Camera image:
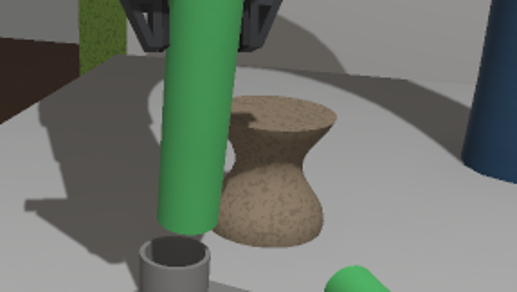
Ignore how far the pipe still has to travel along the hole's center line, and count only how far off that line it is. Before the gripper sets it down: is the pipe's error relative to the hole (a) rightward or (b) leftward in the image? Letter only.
a
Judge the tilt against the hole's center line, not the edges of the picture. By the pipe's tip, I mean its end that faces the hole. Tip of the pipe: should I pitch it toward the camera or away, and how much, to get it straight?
Toward, 8°
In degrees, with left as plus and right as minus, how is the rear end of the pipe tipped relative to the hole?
-2°
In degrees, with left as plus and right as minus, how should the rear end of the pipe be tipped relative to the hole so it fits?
+2°
